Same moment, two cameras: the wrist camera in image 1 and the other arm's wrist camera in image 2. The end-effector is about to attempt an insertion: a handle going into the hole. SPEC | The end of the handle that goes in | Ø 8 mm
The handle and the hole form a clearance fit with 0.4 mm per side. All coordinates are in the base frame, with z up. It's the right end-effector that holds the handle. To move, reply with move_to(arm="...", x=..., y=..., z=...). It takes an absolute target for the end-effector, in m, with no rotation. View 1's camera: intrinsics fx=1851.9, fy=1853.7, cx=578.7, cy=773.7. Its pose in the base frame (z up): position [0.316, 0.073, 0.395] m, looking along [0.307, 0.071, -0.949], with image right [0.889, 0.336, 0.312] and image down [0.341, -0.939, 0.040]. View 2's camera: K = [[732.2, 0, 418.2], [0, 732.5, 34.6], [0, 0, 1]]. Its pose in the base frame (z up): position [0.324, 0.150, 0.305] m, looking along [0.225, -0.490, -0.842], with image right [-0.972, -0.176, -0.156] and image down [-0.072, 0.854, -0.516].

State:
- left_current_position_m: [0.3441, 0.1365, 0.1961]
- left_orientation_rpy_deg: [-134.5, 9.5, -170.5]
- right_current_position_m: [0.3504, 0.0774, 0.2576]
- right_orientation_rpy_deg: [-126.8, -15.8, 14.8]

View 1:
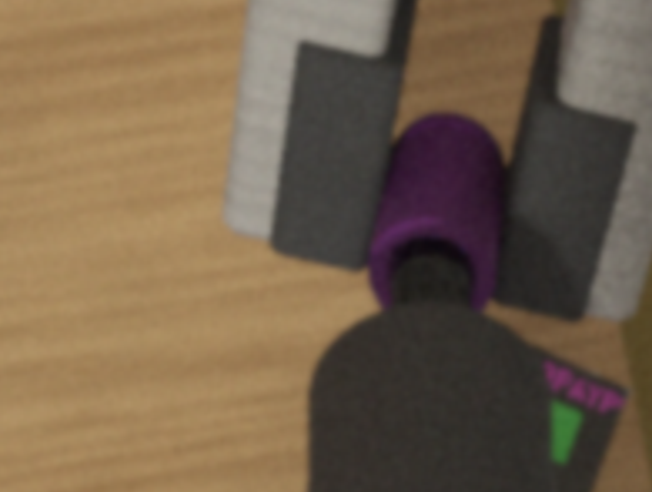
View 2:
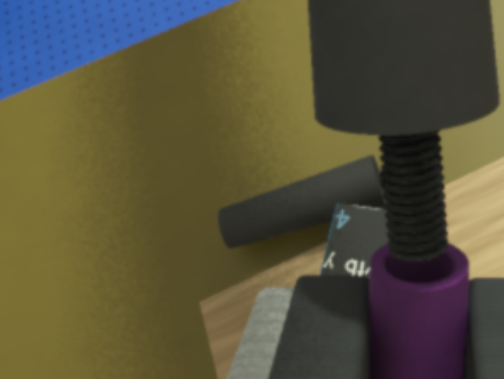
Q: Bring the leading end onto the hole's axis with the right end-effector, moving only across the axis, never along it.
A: move_to(arm="right", x=0.3502, y=0.0774, z=0.2576)
